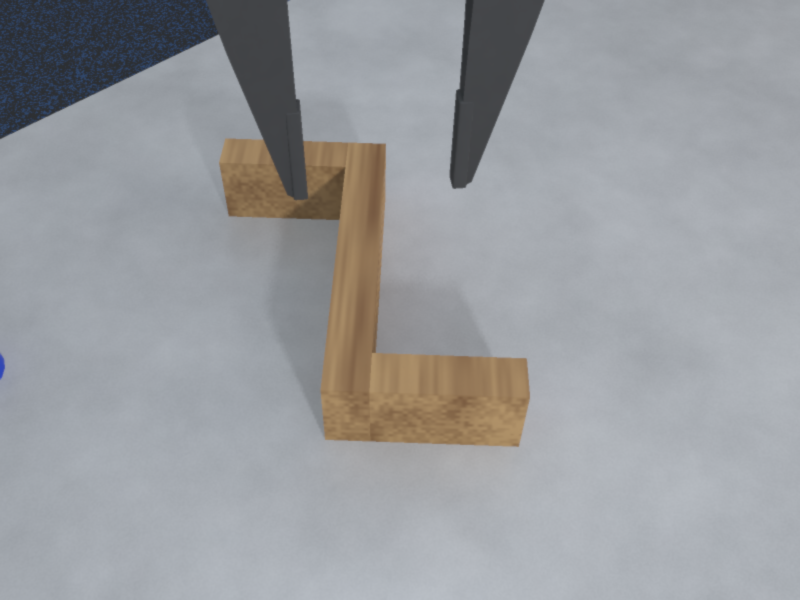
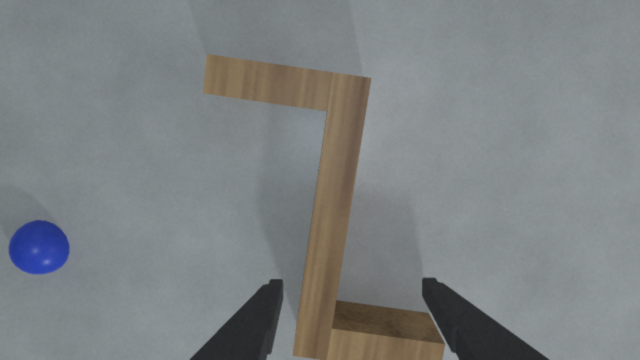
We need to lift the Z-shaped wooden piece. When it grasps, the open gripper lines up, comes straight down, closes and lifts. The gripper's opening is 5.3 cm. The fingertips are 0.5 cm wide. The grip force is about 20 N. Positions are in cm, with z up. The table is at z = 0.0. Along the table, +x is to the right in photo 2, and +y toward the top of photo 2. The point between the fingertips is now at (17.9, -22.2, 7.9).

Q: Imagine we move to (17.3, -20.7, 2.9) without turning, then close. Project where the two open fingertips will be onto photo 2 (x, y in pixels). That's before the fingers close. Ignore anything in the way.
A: (280, 219) and (387, 217)

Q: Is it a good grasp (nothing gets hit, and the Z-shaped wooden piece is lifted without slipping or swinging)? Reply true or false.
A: true

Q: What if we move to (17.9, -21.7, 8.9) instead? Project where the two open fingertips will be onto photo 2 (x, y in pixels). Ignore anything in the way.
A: (280, 288) and (428, 287)

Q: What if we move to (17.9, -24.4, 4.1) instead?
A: (291, 299) and (402, 298)
